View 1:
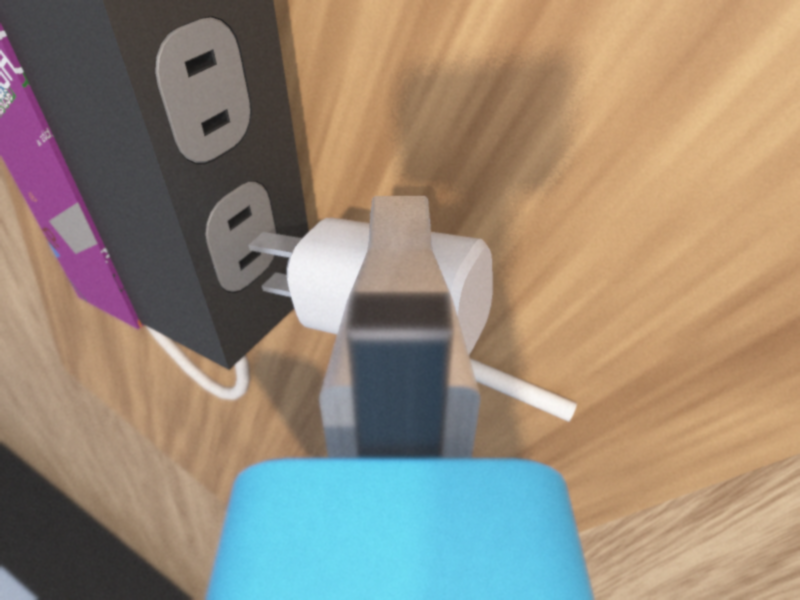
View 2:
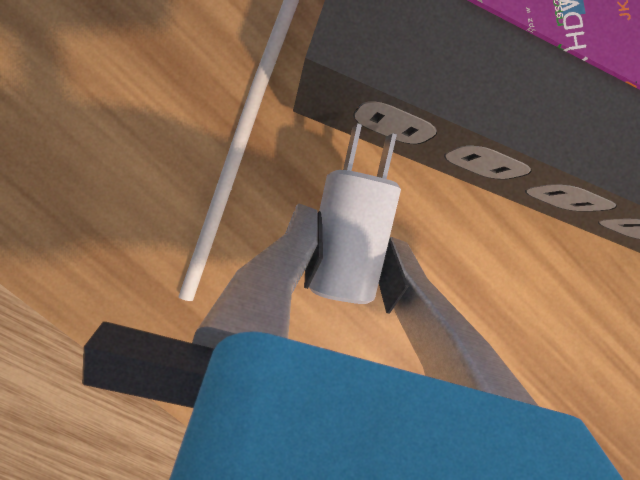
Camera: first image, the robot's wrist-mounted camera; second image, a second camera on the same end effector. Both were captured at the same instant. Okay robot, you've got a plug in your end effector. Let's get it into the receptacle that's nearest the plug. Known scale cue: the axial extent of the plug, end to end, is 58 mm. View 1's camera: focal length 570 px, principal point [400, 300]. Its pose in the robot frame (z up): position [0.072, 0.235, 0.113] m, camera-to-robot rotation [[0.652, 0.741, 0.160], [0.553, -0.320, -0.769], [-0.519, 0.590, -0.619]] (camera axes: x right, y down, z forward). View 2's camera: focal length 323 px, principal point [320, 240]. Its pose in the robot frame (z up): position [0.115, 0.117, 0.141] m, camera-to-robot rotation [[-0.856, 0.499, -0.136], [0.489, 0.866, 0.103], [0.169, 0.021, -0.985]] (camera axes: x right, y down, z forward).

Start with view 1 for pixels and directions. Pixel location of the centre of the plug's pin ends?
[262, 261]

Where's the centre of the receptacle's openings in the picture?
[245, 238]

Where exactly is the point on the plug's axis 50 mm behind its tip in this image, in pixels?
[440, 295]

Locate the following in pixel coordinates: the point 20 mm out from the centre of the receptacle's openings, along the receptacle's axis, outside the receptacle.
[307, 263]

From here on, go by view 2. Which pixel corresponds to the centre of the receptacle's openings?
[393, 124]

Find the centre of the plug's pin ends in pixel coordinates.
[374, 129]

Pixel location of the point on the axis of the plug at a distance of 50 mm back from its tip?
[342, 269]

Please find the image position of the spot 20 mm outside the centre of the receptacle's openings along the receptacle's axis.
[375, 179]

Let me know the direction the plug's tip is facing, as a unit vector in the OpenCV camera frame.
[0.21, -0.97, -0.10]

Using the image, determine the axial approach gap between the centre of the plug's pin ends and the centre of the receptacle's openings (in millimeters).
4.2 mm

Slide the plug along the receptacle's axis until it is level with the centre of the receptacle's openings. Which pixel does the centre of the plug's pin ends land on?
[378, 118]

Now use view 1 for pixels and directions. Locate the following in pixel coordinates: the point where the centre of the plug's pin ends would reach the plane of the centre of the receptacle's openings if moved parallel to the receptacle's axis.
[249, 256]

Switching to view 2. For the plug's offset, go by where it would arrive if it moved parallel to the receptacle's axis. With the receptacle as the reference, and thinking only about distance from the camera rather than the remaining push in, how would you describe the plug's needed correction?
Further from the camera

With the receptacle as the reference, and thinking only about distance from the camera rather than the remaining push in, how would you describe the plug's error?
Closer to the camera than the target

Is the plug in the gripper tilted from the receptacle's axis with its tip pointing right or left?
Left

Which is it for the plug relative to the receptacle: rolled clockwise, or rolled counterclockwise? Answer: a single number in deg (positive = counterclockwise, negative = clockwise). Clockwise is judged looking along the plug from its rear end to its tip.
-2

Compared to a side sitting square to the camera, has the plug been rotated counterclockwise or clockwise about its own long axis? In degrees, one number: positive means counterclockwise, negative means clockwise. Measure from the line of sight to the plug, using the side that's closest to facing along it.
-16

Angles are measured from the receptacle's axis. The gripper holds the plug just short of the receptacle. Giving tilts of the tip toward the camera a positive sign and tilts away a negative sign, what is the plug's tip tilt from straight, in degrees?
+8°

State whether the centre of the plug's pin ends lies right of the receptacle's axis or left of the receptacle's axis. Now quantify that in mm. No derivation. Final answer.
Left, 5.7 mm

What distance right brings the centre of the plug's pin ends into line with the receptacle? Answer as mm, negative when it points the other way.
+5.7

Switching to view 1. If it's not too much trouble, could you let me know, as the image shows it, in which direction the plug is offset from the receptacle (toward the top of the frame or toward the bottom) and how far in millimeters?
Toward the bottom of the frame, 3.8 mm

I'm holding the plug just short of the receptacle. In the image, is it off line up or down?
down
